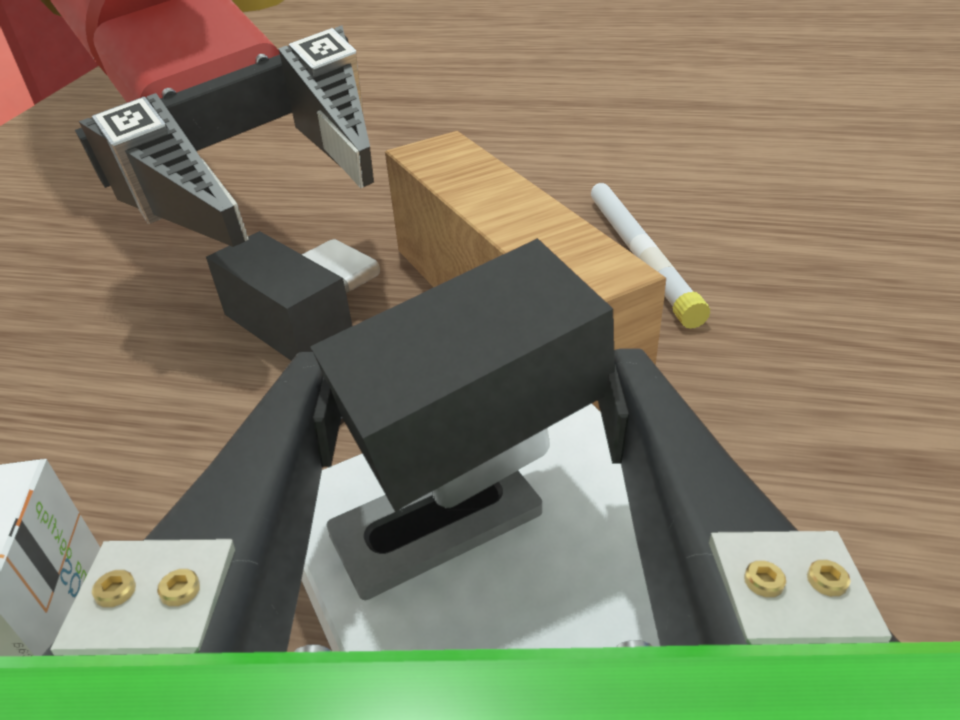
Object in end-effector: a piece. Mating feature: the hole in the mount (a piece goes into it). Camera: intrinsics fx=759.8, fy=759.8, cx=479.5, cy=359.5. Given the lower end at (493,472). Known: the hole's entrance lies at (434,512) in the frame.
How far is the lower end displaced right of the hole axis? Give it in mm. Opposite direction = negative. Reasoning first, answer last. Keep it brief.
Lower end at (493,472), hole at (434,512)
Gap along the axis ≈ 2.2 mm
Pushed straight in, it lands at (493,478)
Its miss has a component of 61.5 px right
Scale that way ≈ 4.54 px/mm
Offset = 61.5 / 4.54 = 13.5 mm
Final answer: +13.5
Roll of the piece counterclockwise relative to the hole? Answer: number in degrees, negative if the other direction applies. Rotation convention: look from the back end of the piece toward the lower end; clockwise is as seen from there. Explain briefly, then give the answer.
Across its lower end, its midline runs from (439,501) to (544,443)
Matched to the hole, that would run from (439,502) to (544,442)
So it's rolled about 1° clockwise
Final answer: -1
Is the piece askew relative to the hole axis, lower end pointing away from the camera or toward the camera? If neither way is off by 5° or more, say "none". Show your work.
If it were straight, the piece would be seen about 42° from end-on
It's seen about 35° from end-on
Its back end leans 42 - 35 = 7° toward the camera, so its lower end points away from the camera
Final answer: Away
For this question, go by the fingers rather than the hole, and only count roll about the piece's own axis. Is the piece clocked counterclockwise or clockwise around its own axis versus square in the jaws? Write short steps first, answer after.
Across its lower end, its midline runs from (439,501) to (544,443)
Square in the fingers, that would run from (432,477) to (554,466)
So it's rolled about 28° counterclockwise
Final answer: Counterclockwise
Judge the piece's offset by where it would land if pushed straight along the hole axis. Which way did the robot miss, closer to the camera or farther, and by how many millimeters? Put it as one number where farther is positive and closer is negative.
+7.8 mm
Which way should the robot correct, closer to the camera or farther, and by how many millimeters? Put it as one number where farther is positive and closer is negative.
-7.8 mm
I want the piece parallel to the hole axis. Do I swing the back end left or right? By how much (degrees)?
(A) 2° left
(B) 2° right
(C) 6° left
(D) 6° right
D
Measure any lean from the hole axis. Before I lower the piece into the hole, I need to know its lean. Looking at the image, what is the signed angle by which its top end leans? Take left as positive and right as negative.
6°
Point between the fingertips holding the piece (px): (470,373)
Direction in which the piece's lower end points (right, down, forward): [0.14, 0.67, 0.73]
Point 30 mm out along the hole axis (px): (420,411)
